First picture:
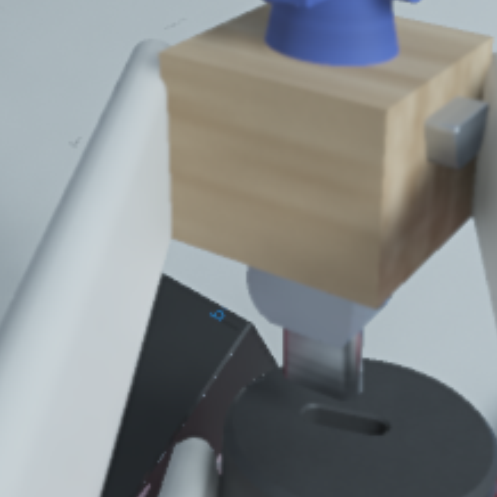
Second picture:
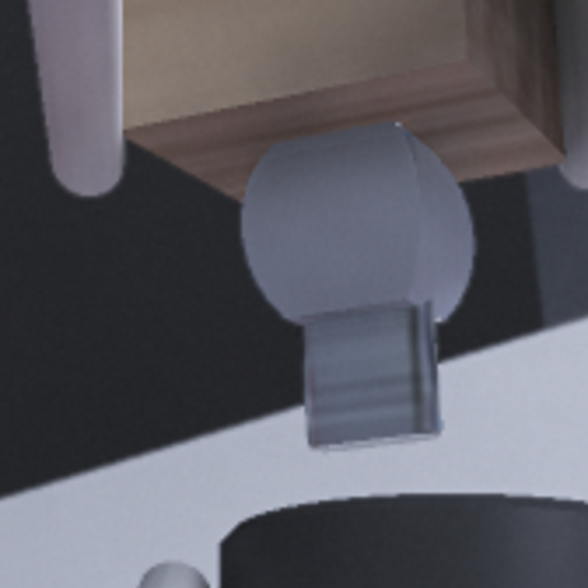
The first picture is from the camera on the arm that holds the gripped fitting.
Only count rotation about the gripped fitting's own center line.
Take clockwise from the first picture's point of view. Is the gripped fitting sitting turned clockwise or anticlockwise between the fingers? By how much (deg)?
30 deg clockwise
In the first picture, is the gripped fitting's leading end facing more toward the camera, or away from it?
Away
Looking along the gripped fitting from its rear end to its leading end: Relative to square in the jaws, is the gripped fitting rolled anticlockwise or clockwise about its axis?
Clockwise
